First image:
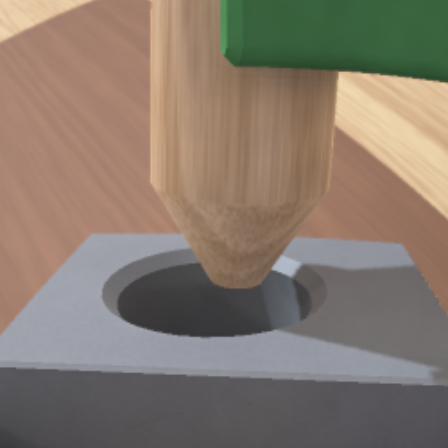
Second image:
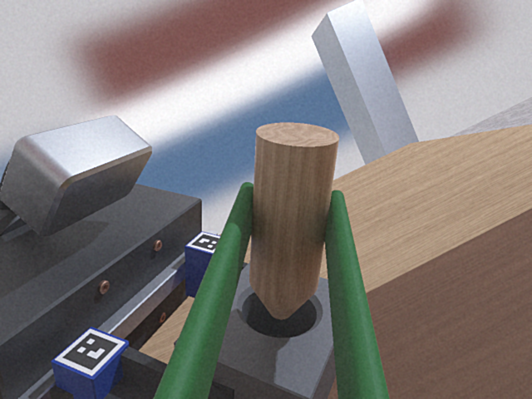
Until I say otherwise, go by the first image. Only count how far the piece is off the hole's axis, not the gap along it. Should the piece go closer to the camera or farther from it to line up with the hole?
Closer
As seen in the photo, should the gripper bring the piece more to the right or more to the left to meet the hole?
It should bring it more to the left.
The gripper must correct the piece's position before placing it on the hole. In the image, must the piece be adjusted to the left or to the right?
To the left
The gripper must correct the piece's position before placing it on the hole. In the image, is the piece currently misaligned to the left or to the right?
To the right
